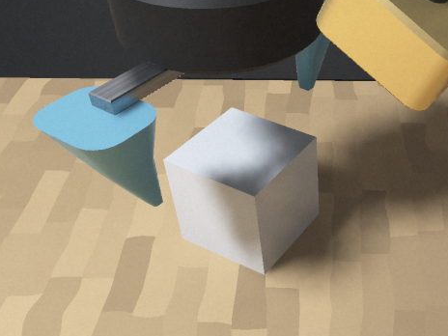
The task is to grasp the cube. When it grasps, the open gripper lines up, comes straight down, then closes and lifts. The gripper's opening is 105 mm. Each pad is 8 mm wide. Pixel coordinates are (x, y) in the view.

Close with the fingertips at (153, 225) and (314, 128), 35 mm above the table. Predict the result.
It's held firmly, and lifts cleanly.
